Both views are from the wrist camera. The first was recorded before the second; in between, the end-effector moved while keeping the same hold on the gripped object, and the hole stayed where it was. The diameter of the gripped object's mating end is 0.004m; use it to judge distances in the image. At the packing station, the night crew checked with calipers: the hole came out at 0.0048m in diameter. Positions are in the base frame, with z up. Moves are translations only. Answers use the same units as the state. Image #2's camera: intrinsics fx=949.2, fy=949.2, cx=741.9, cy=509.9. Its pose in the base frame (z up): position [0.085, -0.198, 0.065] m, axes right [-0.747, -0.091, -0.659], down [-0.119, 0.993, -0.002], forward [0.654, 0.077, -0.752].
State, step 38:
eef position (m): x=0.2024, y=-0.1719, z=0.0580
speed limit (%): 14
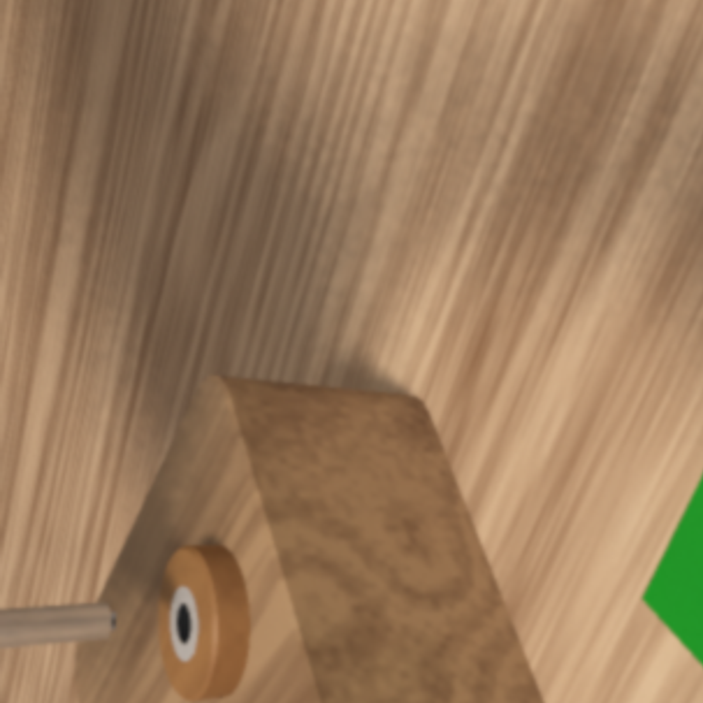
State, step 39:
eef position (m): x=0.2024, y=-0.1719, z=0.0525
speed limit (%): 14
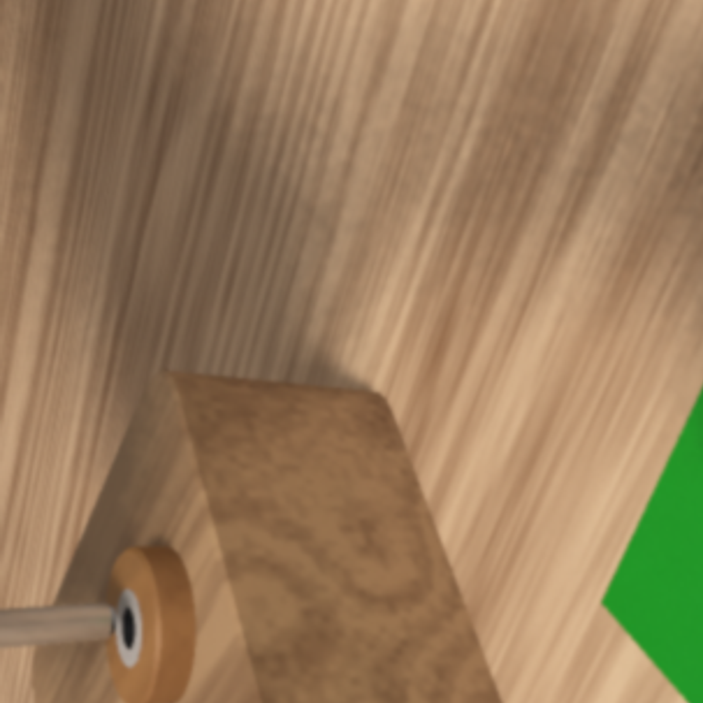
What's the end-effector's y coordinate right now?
-0.1719

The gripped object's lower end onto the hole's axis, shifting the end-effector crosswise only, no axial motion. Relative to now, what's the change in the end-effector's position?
x=0.0007, y=0.0012, z=0.0000

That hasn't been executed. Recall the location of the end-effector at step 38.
x=0.2024, y=-0.1719, z=0.0580

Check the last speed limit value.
14%
